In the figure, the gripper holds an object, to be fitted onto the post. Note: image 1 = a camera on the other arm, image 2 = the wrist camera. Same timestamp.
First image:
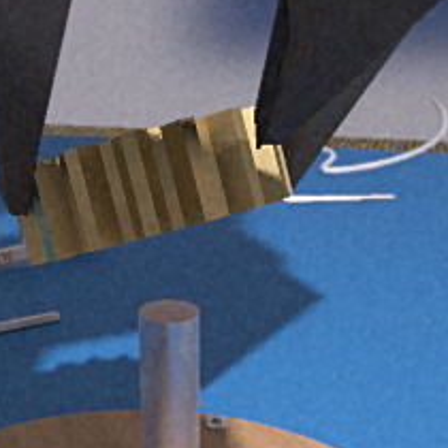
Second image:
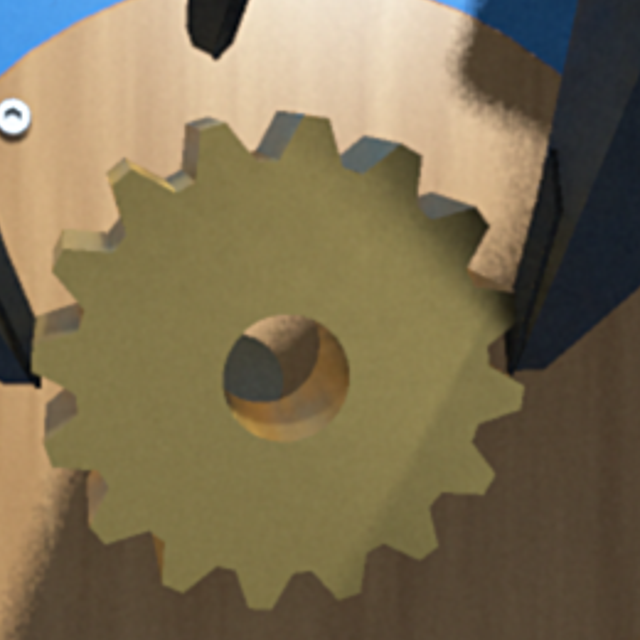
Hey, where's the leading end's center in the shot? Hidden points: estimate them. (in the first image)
(159, 231)
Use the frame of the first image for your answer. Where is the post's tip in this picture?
(169, 311)
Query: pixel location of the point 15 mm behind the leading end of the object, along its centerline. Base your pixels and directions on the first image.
(140, 156)
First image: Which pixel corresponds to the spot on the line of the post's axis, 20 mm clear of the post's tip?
(168, 217)
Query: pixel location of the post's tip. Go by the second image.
(235, 380)
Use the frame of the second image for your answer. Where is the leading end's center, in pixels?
(263, 346)
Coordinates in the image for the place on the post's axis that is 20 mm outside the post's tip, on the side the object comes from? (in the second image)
(240, 357)
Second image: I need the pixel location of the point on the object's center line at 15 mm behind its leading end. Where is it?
(282, 374)
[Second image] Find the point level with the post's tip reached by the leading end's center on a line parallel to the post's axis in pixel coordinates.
(256, 367)
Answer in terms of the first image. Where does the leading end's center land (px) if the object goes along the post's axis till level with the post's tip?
(161, 316)
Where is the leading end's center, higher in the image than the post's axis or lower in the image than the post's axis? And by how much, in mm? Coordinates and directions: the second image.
Higher, 1.7 mm
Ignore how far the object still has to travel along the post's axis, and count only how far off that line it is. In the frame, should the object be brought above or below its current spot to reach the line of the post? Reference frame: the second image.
Below
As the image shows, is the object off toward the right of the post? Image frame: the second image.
Yes
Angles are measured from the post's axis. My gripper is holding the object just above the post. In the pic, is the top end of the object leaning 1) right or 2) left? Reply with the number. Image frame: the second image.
1
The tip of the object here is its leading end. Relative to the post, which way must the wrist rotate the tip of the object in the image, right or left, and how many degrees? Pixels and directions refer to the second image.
Right, 5.5 degrees
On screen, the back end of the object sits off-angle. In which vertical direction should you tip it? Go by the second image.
Up
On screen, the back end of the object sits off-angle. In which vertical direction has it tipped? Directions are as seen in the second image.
Down
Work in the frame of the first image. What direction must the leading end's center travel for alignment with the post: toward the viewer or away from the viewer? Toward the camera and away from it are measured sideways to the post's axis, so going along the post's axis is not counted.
Away
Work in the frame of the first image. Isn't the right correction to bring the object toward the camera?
No
